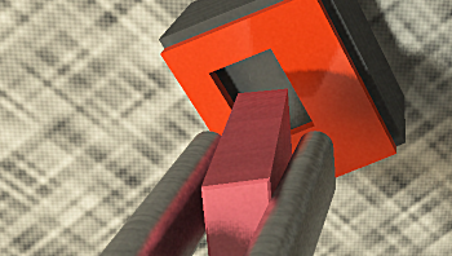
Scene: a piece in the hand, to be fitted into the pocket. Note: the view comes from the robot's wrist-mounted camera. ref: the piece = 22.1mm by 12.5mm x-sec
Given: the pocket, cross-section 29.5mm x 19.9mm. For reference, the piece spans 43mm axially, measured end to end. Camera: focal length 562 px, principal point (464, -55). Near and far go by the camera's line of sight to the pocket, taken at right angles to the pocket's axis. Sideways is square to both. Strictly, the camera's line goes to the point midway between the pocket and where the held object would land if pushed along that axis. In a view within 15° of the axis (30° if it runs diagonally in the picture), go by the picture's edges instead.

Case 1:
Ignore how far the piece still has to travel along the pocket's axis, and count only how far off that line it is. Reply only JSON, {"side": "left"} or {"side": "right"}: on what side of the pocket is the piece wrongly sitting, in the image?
{"side": "right"}
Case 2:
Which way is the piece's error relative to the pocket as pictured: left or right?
Right
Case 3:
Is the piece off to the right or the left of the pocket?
It's off to the right.
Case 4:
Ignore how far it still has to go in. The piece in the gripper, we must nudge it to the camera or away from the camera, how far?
Away from the camera, 5.3 mm.
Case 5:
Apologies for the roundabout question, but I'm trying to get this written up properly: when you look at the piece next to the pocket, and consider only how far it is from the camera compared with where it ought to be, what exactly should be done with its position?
Move it farther from the camera
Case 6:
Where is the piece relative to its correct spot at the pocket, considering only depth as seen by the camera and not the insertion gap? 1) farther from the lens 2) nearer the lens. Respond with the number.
2
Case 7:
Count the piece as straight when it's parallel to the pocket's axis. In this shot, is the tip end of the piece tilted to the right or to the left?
It's tilted to the left.
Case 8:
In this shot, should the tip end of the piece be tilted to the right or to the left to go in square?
It should be tilted to the right.
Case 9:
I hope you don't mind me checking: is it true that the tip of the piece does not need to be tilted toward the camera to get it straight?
No
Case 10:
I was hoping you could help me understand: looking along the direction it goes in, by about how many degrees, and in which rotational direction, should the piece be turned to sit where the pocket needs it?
22° counterclockwise
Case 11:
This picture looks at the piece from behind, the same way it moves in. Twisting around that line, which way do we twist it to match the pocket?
Counterclockwise.
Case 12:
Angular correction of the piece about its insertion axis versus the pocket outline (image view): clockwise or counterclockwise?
counterclockwise
